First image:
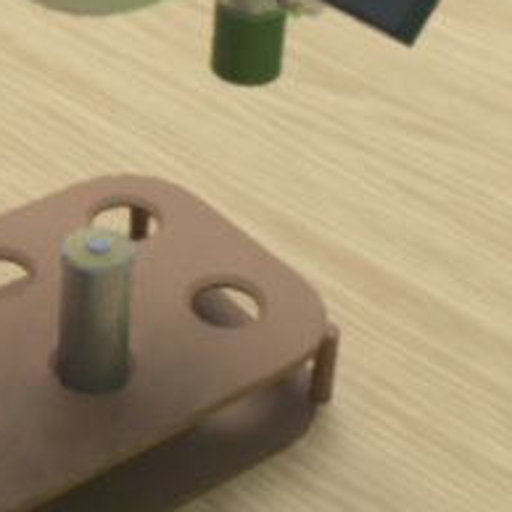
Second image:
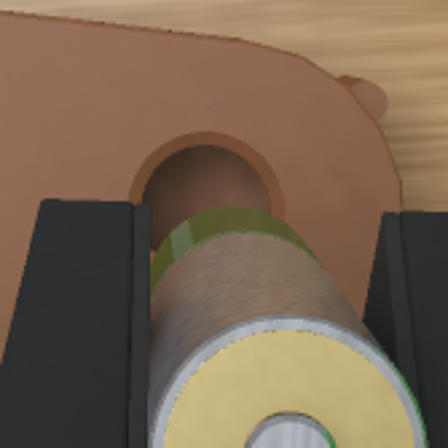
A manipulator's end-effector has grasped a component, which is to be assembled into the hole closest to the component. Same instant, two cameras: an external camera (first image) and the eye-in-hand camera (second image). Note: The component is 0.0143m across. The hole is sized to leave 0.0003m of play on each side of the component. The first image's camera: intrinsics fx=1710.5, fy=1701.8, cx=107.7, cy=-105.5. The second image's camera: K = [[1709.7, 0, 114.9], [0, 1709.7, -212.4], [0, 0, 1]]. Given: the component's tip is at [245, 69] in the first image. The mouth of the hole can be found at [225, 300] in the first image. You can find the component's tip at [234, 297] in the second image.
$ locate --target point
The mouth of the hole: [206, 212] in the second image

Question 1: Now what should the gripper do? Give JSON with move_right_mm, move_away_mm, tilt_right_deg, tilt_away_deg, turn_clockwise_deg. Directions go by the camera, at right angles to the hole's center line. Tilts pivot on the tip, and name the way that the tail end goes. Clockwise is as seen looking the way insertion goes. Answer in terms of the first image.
{"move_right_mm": 0.0, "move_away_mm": 0.0, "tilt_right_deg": 0, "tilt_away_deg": 0, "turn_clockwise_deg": 0}
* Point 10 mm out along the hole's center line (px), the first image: [228, 262]
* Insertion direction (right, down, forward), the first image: [-0.04, 0.90, 0.43]
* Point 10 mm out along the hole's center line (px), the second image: [209, 223]
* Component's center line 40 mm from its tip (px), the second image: [273, 414]
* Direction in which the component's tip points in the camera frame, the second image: [0.01, 0.13, 0.99]
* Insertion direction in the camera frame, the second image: [0.01, 0.13, 0.99]
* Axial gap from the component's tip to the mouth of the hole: 57.7 mm
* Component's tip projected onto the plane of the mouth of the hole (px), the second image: [206, 213]
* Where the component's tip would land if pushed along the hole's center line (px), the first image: [225, 300]
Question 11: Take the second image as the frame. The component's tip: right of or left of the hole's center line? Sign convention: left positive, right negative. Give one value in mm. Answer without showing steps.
0.0
